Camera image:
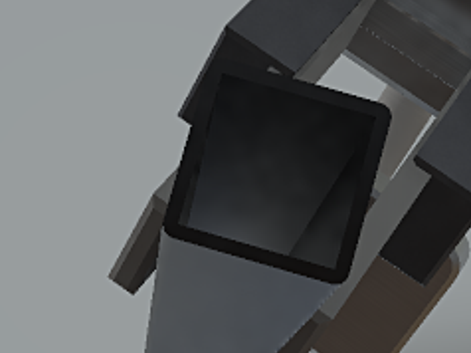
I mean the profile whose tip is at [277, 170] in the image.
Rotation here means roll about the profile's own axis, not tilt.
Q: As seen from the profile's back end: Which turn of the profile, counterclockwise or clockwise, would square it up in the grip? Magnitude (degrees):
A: counterclockwise, 19 degrees
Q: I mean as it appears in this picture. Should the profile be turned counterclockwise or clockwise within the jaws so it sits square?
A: clockwise
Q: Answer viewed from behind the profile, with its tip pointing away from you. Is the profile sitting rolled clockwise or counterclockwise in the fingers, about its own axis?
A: clockwise
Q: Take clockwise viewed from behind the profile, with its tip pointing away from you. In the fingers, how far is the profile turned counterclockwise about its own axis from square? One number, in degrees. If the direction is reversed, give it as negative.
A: -19
